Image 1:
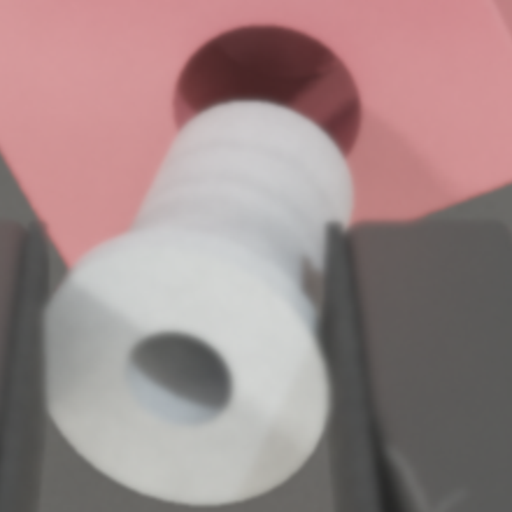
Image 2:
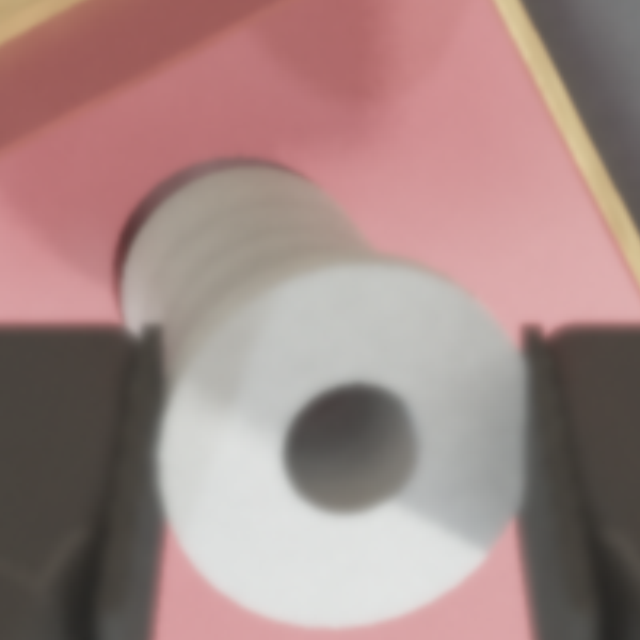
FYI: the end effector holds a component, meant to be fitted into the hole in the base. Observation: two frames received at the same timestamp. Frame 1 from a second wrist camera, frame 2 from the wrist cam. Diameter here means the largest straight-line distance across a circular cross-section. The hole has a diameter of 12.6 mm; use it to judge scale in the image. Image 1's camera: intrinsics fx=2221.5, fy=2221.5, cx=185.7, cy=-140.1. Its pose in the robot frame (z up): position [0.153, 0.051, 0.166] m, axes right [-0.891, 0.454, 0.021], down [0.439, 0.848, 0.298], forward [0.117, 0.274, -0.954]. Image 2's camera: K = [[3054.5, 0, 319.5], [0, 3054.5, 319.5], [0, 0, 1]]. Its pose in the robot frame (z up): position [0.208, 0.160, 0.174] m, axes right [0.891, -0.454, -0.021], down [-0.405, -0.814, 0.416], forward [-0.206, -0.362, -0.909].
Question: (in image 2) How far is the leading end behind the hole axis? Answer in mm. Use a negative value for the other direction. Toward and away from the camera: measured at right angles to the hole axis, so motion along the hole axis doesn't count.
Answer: -1.8
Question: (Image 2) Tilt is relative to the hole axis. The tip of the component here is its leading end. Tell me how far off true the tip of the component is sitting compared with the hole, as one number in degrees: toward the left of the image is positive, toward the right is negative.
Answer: 7°
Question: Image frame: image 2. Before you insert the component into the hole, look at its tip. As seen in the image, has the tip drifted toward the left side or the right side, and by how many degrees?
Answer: The left side, 7 degrees
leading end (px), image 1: [258, 188]
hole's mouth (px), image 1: [266, 109]
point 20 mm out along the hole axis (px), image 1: [237, 271]
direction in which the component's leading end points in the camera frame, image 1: [0.23, -0.36, 0.90]
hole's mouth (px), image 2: [234, 273]
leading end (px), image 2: [246, 287]
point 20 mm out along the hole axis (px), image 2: [275, 421]
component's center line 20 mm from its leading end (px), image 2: [345, 439]
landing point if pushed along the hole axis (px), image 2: [232, 240]
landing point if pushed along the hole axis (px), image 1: [267, 134]
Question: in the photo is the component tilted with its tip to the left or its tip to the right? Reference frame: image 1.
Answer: right
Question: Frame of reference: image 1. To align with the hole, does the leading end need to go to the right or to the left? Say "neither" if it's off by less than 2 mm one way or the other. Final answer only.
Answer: neither
